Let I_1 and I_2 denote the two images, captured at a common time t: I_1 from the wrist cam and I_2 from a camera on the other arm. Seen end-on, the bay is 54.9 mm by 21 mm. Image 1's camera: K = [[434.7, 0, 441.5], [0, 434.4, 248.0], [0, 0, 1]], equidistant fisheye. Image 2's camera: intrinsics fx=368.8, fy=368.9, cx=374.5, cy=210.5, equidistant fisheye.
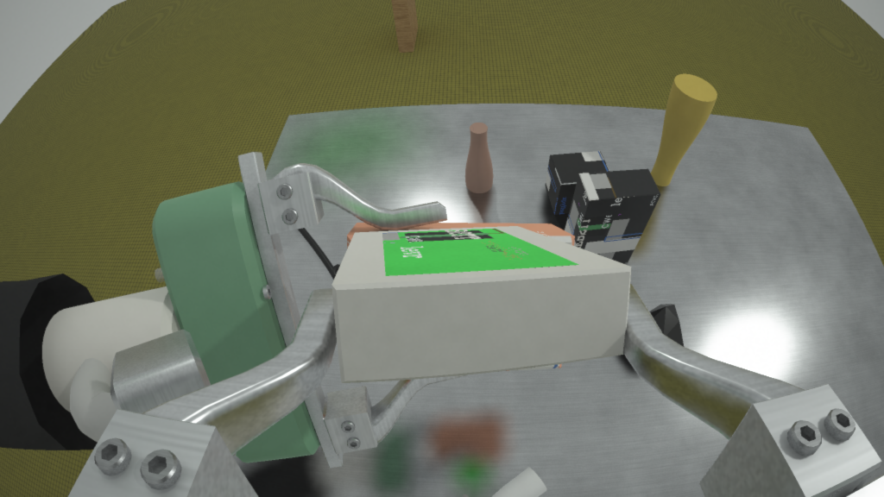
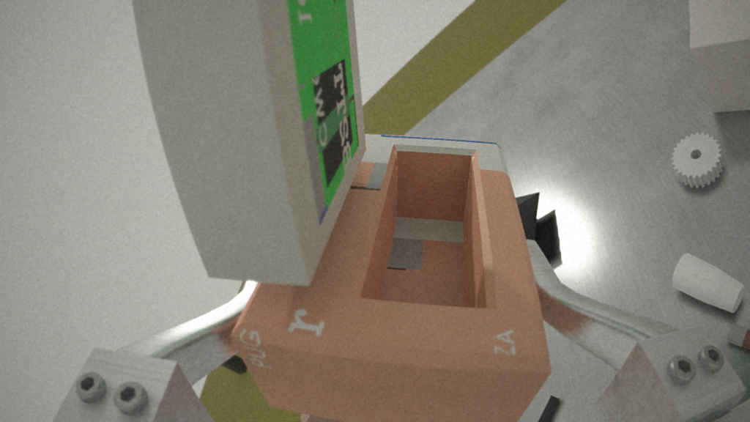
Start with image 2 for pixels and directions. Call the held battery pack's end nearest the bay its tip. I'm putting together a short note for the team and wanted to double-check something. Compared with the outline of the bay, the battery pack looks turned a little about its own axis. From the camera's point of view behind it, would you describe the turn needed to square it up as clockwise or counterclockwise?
Clockwise
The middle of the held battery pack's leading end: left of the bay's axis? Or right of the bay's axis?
Left
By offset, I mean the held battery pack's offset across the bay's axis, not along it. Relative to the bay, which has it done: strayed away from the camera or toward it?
toward
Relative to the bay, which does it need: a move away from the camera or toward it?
away
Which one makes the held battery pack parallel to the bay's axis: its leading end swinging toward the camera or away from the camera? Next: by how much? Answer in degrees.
Away, 5°
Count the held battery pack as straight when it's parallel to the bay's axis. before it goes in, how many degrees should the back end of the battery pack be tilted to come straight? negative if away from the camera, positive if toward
+5°
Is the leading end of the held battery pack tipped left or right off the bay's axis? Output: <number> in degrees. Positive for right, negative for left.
2
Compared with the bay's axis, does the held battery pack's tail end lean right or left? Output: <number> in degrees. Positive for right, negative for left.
-2
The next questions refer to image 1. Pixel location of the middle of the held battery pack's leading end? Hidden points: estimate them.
(438, 255)
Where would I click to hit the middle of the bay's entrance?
(465, 322)
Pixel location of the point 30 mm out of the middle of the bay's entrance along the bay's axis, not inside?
(478, 363)
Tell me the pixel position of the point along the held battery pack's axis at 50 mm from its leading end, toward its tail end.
(472, 298)
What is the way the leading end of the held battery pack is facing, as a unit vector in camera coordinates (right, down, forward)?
[-0.14, -0.16, 0.98]
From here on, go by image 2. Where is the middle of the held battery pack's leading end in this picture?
(305, 200)
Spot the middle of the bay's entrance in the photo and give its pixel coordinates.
(431, 203)
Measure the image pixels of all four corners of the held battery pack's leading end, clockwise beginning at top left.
(306, 154), (363, 153), (306, 285), (215, 278)
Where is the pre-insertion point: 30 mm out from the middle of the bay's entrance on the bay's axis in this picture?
(438, 65)
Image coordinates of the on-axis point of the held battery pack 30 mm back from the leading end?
(281, 47)
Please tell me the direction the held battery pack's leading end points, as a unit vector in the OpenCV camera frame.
[0.07, 0.86, 0.51]
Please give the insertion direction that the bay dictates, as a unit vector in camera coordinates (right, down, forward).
[0.03, 0.82, 0.58]
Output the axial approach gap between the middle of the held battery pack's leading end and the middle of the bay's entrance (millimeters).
5.2 mm
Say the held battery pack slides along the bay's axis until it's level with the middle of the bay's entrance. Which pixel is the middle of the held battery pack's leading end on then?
(309, 221)
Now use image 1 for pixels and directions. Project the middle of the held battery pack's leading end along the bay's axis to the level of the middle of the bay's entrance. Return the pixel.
(437, 251)
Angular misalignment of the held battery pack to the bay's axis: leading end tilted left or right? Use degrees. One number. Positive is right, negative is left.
-5
